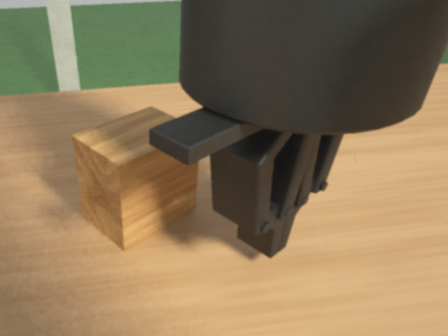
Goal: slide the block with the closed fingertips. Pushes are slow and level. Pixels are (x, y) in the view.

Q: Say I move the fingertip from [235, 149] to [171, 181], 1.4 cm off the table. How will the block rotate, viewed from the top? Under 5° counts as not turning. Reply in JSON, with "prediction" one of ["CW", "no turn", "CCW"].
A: {"prediction": "no turn"}
